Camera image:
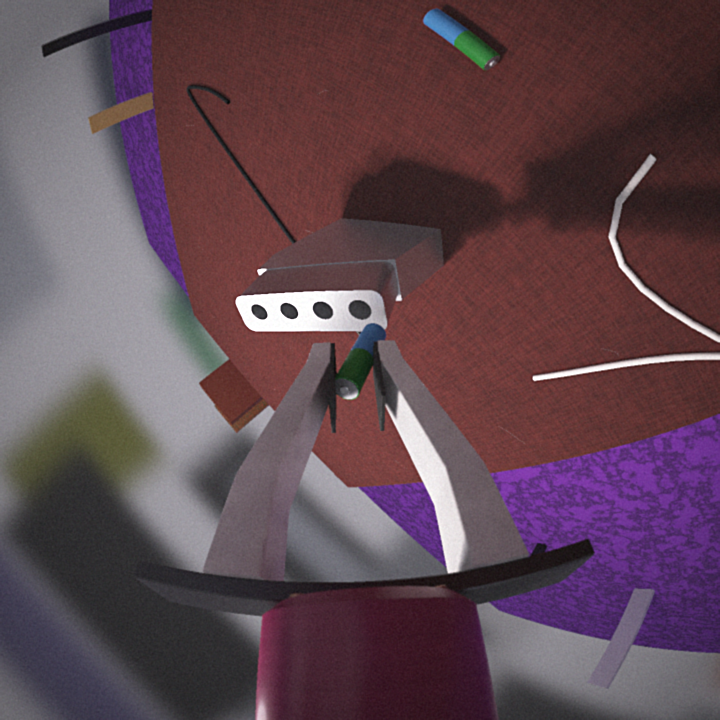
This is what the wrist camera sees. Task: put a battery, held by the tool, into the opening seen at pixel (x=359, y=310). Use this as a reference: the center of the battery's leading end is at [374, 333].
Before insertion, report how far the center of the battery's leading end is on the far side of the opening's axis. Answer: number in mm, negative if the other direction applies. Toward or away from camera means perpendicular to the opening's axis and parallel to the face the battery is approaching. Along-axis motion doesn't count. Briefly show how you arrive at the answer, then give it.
Tip at [374, 333], opening at [359, 310]
Gap along the axis ≈ 11.0 mm
Pushed straight in, it lands at [379, 322]
Its miss has a component of 3.3 px farther from the camera
Scale that way ≈ 1.26 px/mm
Offset = 3.3 / 1.26 = 2.6 mm
So: 2.6
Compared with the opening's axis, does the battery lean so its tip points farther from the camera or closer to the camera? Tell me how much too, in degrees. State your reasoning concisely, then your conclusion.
If it were straight, the battery would be seen about 42° from end-on
It's seen about 37° from end-on
Its back end leans 42 - 37 = 5° closer to the camera, so its tip points farther from the camera
So: farther, 5 deg
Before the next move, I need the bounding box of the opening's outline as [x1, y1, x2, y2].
[348, 299, 371, 319]
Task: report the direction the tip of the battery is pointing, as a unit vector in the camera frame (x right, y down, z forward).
[0.32, -0.60, 0.74]
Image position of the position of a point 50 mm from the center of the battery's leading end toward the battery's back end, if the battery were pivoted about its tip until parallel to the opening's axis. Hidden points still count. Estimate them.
[349, 397]
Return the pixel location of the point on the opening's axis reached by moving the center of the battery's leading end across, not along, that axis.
[354, 320]
